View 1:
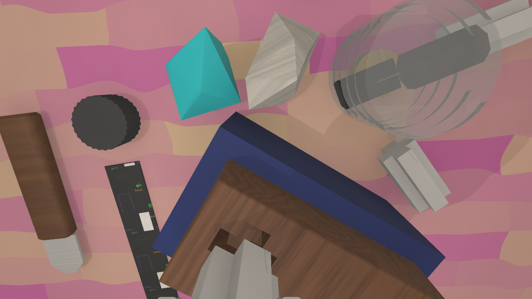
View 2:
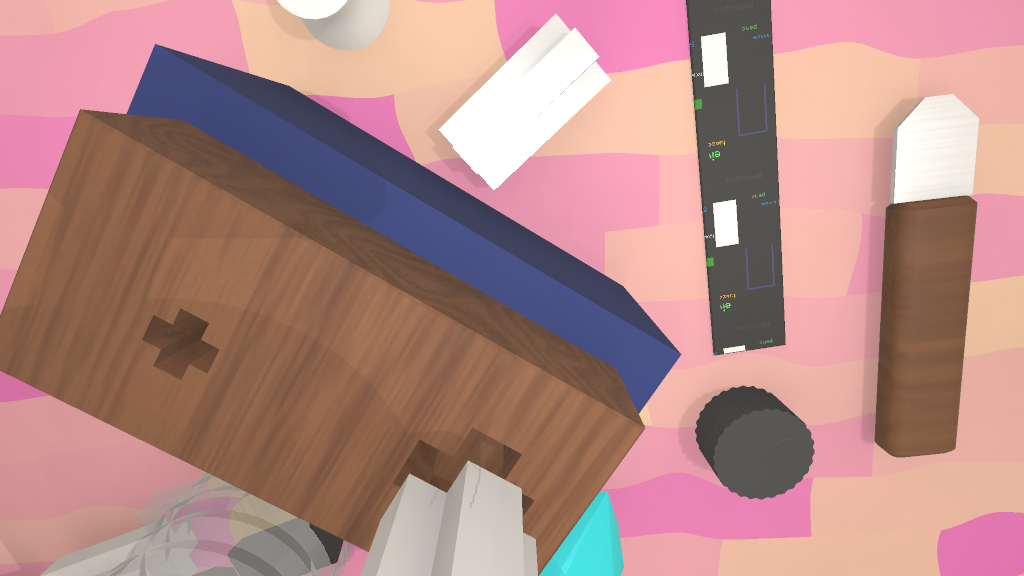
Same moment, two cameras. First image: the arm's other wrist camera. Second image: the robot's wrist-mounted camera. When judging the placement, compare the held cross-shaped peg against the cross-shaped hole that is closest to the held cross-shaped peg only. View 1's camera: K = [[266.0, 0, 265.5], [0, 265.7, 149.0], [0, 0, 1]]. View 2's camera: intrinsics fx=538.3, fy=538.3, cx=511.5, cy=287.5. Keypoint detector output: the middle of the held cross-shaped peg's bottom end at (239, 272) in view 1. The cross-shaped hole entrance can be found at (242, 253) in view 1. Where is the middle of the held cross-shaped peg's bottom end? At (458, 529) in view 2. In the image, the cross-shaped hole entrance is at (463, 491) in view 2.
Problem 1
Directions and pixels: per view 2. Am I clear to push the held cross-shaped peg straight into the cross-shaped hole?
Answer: Yes. It's lined up and straight, so guide it straight in.

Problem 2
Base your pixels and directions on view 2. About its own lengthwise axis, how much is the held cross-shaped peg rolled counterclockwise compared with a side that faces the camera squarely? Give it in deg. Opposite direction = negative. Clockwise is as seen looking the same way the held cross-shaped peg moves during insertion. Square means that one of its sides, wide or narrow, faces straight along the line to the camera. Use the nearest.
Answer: -22

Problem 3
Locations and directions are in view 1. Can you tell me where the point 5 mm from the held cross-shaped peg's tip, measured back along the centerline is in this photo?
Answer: (238, 283)

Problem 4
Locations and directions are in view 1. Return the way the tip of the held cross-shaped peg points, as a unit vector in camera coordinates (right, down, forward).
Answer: [0.00, -0.24, 0.97]

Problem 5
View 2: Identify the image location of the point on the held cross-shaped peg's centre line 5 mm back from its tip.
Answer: (455, 551)

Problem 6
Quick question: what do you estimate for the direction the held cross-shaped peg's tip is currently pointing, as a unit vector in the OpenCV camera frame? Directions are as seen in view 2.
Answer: [0.00, -0.24, 0.97]

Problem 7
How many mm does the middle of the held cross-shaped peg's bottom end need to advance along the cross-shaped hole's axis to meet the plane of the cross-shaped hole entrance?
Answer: 10 mm

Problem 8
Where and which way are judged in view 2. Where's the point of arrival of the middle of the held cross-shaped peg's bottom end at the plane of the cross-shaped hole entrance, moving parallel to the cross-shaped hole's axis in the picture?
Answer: (463, 491)

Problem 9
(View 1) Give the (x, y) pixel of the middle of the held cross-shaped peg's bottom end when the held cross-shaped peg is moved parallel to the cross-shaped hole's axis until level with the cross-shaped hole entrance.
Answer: (242, 253)
